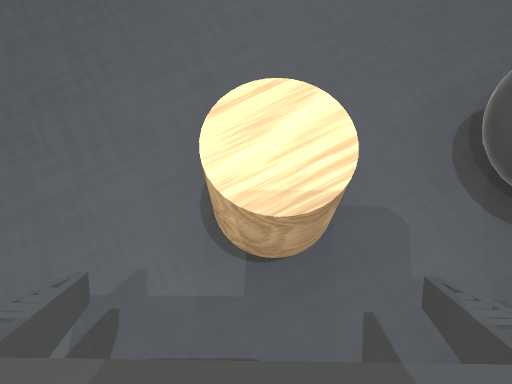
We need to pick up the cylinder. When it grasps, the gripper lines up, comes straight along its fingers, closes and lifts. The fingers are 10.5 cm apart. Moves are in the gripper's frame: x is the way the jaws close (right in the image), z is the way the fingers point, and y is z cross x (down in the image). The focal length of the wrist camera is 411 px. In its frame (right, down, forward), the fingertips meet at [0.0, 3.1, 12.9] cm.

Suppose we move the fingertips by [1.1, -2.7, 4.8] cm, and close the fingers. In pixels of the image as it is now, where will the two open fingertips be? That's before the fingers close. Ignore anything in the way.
[159, 179] and [410, 182]

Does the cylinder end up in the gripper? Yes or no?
Yes

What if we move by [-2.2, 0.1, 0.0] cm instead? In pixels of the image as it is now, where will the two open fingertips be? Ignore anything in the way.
[19, 288] and [352, 292]

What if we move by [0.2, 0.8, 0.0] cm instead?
[95, 310] and [425, 314]

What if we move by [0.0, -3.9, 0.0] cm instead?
[80, 165] and [434, 169]
